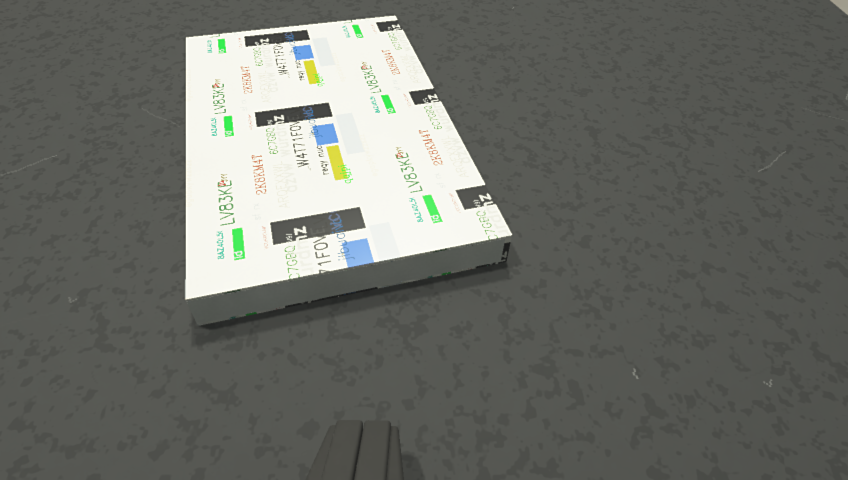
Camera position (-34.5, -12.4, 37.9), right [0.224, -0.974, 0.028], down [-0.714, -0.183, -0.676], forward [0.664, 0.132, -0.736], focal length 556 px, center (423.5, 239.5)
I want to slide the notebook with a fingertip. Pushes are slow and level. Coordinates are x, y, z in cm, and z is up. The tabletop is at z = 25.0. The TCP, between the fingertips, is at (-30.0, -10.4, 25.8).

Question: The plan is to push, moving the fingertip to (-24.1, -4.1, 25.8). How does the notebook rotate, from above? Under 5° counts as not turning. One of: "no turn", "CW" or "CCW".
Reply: CW

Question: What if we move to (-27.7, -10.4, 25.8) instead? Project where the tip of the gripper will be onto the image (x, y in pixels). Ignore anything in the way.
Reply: (390, 363)
